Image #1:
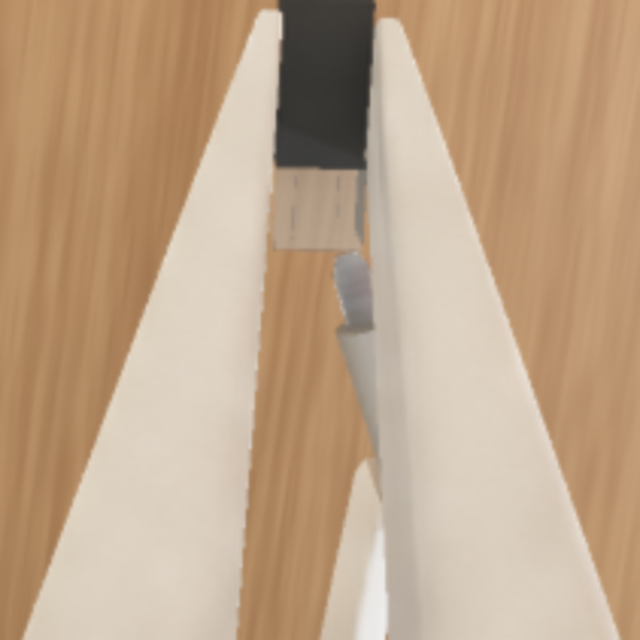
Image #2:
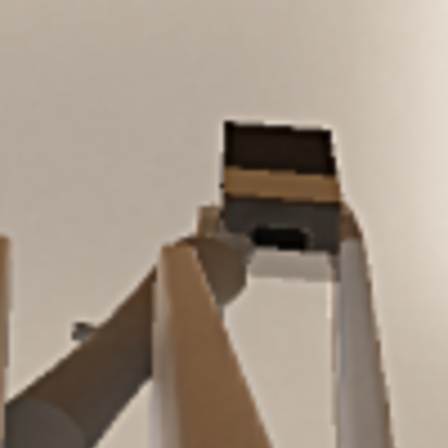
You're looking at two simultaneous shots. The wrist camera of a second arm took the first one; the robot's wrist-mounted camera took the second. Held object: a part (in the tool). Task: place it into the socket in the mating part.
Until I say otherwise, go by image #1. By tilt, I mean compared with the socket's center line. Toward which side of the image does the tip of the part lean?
Left
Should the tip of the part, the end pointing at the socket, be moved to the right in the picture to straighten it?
Yes
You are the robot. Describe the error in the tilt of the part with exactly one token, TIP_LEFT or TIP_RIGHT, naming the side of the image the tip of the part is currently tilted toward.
TIP_LEFT
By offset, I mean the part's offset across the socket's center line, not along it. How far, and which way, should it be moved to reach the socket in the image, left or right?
3.1 mm left
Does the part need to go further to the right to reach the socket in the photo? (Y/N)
N
